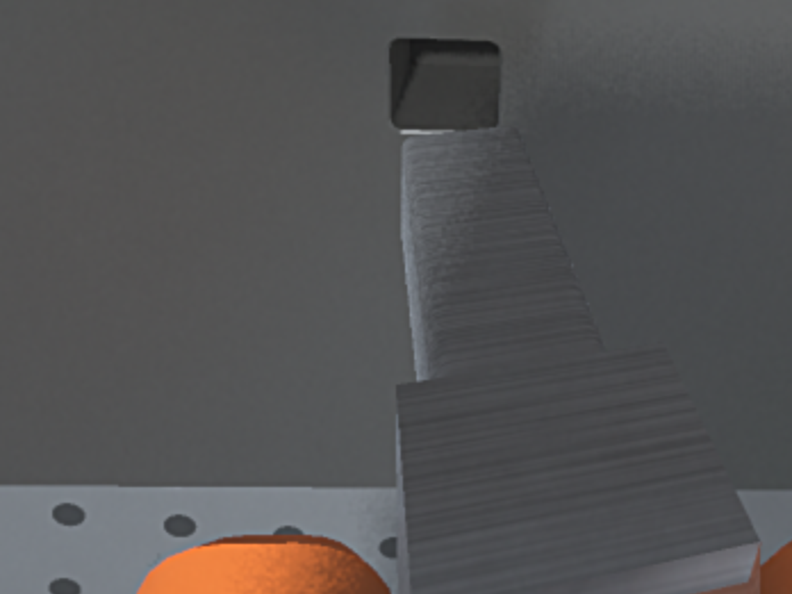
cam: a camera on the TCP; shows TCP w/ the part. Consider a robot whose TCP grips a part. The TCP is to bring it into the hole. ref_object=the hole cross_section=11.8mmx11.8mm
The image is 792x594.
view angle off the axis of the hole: 36 degrees
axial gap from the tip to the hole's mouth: 14 mm
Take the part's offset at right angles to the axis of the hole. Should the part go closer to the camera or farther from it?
Closer
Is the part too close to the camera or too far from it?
Too far
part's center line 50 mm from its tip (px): (554, 576)
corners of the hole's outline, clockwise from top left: (388, 39), (499, 43), (497, 134), (390, 131)
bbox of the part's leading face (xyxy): [401, 124, 521, 252]
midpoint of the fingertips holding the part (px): (570, 571)
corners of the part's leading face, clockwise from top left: (401, 136), (521, 124), (521, 237), (402, 252)
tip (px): (462, 188)
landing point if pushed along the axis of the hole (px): (478, 101)
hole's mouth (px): (444, 87)
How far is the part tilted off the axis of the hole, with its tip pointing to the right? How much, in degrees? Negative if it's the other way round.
-10
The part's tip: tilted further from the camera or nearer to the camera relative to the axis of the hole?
further
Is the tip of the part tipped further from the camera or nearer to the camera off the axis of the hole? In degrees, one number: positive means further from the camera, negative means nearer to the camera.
18
